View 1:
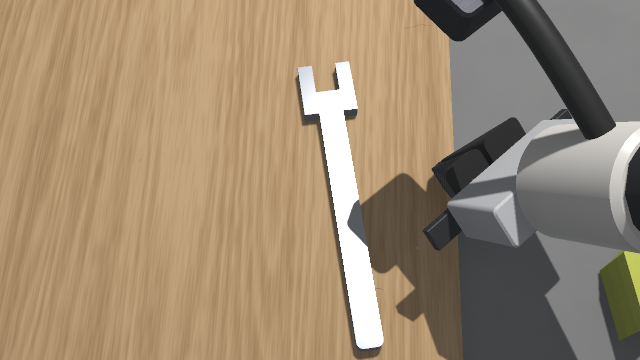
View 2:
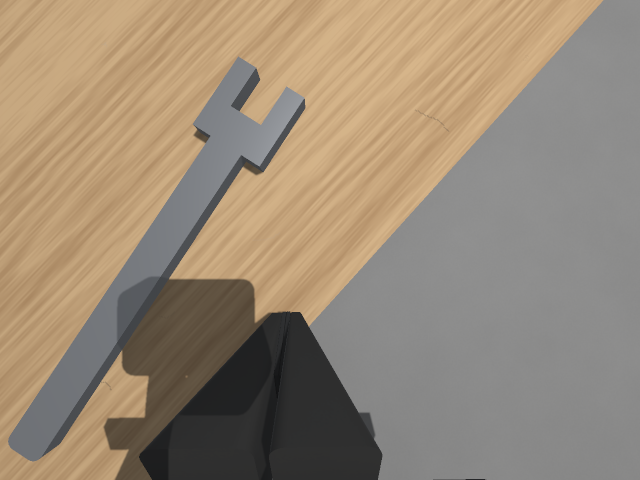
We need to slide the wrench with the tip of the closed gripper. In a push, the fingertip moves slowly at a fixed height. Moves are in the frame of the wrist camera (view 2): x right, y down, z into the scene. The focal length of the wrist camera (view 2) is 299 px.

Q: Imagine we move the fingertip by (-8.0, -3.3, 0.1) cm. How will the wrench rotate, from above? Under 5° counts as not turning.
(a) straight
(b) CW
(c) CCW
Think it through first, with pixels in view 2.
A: The push goes from (287, 324) to (108, 249).
In view 2, it goes mostly left.
The center of mass is at (167, 242).
The push's line passes below the center of mass.
Pushing left, below the center of mass, turns it clockwise.
Answer: b

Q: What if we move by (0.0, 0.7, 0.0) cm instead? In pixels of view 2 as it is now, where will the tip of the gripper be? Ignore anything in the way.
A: (287, 340)

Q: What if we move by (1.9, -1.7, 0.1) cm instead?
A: (330, 285)
